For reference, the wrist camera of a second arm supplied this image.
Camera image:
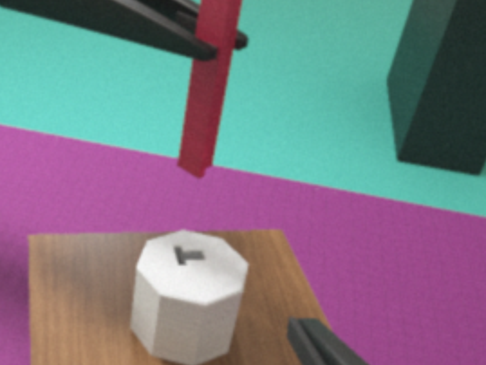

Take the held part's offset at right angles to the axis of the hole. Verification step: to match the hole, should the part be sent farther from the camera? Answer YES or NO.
NO
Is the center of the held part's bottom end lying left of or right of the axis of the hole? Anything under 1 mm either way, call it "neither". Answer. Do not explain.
Left
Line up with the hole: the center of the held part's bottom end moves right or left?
Right
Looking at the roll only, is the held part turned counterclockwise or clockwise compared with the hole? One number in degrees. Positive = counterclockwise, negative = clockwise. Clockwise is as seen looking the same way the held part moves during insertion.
35.5
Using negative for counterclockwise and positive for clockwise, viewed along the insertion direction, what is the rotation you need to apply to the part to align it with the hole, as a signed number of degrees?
+35.5°
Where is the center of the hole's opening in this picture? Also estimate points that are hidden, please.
[190, 254]
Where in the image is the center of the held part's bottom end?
[197, 167]
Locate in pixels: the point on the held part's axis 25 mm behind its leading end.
[205, 118]
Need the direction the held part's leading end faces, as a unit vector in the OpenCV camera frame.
[-0.06, 0.79, 0.61]
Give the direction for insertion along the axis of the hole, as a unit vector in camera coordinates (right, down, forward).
[-0.06, 0.79, 0.61]
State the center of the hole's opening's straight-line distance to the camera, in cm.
32.9 cm
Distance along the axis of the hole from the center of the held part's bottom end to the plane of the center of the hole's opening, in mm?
44 mm
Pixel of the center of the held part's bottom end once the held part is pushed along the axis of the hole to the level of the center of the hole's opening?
[185, 242]
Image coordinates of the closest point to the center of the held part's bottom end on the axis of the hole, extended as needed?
[203, 178]
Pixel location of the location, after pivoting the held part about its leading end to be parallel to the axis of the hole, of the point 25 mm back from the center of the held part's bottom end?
[205, 118]
